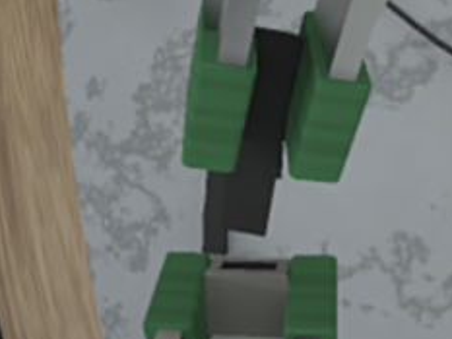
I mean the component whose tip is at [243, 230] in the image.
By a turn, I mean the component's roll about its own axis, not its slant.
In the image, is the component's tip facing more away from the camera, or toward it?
Away

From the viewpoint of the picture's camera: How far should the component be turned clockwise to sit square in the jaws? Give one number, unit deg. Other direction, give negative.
-12

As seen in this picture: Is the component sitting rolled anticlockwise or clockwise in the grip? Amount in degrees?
12° clockwise

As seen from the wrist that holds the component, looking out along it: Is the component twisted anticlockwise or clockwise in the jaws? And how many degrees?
12° clockwise
